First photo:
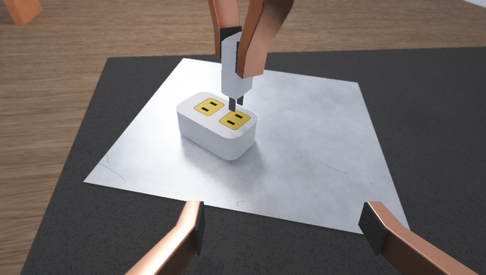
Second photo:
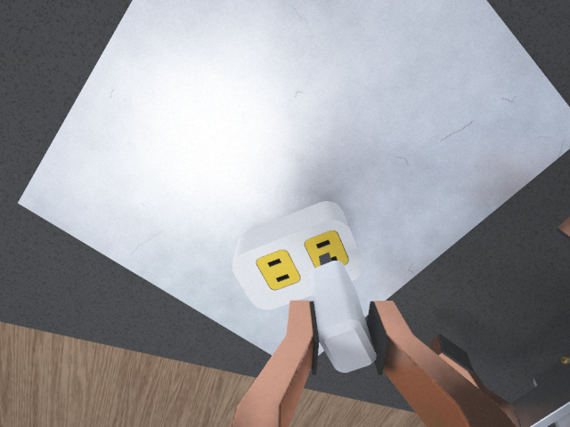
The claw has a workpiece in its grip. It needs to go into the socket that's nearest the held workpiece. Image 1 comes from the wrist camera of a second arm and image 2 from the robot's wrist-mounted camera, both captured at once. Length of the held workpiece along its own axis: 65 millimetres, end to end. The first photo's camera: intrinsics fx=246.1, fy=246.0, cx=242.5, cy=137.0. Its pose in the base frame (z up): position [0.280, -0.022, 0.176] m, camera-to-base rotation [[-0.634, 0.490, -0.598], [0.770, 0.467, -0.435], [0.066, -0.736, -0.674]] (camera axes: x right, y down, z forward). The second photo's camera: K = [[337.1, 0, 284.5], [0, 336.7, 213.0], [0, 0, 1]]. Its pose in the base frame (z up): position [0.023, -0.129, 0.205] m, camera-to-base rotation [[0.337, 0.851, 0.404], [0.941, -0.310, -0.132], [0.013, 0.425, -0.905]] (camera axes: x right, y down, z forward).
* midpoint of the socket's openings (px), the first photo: [234, 119]
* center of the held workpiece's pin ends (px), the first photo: [235, 107]
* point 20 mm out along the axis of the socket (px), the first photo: [235, 102]
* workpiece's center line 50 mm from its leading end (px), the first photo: [238, 56]
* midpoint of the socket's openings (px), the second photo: [326, 252]
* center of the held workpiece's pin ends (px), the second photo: [328, 263]
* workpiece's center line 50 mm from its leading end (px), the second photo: [342, 325]
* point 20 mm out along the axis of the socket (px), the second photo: [331, 271]
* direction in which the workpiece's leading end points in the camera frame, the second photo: [-0.01, -0.42, 0.91]
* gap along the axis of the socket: 13.0 mm
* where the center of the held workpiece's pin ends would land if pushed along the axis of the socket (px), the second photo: [325, 251]
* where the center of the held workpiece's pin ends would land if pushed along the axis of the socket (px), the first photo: [235, 118]
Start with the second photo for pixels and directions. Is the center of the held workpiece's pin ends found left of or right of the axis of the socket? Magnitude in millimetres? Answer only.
left, 0.5 mm
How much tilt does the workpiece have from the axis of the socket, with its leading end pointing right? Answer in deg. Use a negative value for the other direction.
0
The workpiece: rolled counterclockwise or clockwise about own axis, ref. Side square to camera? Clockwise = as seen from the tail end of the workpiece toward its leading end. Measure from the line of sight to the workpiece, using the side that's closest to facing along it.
counterclockwise
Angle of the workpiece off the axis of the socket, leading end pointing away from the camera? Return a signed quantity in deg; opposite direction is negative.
0
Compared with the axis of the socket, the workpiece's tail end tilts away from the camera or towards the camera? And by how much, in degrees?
0°
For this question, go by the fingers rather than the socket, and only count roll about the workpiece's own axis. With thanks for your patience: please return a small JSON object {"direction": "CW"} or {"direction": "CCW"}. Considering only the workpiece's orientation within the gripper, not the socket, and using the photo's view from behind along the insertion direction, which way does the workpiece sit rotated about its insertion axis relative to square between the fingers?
{"direction": "CCW"}
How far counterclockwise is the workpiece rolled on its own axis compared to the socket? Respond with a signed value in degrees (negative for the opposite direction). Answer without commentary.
2
